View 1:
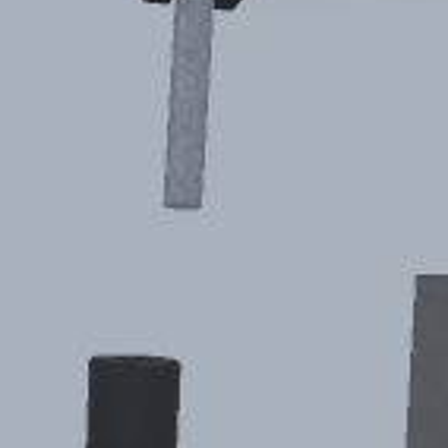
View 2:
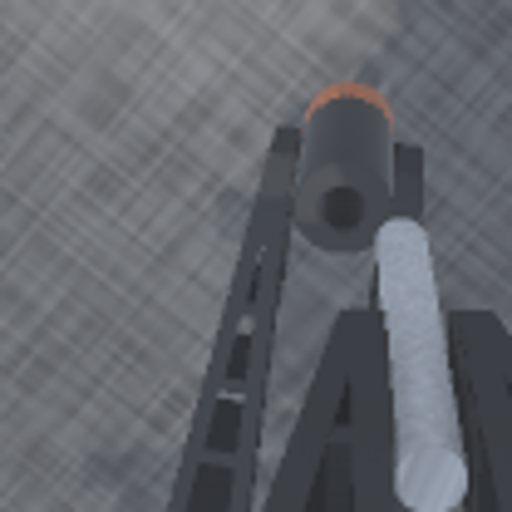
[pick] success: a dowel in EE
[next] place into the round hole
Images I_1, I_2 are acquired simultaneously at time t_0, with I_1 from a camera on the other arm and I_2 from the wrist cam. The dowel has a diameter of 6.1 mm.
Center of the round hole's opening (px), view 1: (135,358)
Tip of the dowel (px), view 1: (182,206)
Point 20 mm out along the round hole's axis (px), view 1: (140,225)
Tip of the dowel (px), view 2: (401,242)
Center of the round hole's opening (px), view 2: (342,209)
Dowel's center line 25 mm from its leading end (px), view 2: (411,324)
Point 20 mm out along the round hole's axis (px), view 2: (337,273)
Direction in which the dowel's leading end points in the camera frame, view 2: [0.00, -0.23, 0.97]
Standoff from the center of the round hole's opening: 23.4 mm
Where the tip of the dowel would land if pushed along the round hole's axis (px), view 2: (400,169)
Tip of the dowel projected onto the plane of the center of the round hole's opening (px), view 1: (175,355)
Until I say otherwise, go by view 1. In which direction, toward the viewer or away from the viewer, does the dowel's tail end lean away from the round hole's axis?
Away
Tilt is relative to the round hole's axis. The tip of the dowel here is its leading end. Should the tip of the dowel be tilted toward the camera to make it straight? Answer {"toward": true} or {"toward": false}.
{"toward": false}
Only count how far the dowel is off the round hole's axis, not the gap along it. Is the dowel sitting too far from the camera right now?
Yes
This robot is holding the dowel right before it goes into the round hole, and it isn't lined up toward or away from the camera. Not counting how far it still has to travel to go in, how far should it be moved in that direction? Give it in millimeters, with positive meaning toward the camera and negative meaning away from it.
+7.5 mm
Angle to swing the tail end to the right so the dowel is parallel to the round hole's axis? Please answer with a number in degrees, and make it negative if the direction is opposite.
-0.8
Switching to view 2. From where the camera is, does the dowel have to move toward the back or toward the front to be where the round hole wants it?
back
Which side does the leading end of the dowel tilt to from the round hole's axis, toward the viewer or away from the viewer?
Away
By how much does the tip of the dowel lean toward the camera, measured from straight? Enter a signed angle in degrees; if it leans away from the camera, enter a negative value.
-4.9°
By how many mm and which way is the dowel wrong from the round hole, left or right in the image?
7.6 mm right
